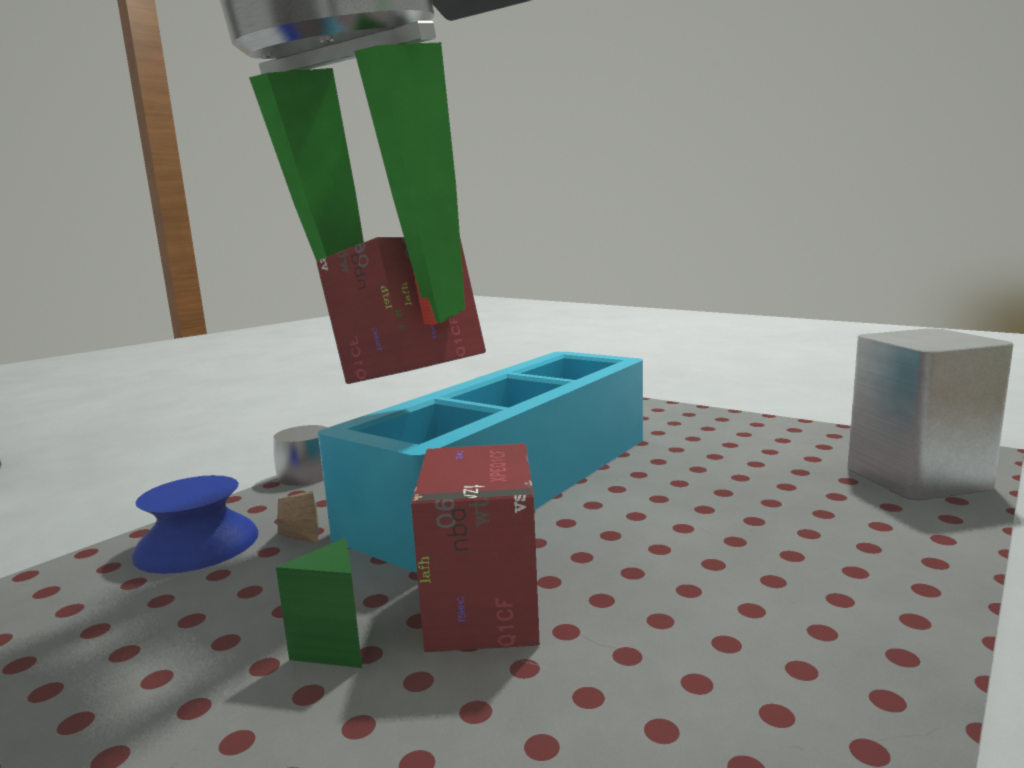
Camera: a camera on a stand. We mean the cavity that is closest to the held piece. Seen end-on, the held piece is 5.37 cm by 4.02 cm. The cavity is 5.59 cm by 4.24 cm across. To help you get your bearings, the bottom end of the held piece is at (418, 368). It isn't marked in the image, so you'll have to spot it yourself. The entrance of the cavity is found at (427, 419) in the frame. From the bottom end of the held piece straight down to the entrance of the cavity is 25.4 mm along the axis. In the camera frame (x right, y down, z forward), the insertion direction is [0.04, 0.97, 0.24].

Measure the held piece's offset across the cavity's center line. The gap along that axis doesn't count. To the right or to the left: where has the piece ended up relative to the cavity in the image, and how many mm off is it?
To the left, 2.3 mm
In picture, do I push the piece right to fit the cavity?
Yes
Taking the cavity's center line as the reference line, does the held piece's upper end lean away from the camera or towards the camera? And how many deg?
away, 11 degrees
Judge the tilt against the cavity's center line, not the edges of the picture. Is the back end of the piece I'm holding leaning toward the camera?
No.
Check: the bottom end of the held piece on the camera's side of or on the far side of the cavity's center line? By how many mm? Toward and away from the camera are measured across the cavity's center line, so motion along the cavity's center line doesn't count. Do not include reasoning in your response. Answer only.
camera's side, 2.1 mm
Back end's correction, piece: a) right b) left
a
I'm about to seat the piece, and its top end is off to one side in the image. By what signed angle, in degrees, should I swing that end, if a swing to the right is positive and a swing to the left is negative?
9°
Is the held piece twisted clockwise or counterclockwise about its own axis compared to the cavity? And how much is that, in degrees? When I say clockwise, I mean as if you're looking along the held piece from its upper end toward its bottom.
counterclockwise, 2 degrees
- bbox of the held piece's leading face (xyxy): [348, 353, 484, 384]
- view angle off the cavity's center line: 74 degrees
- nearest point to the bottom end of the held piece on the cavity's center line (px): (423, 367)
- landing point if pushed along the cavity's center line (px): (422, 420)
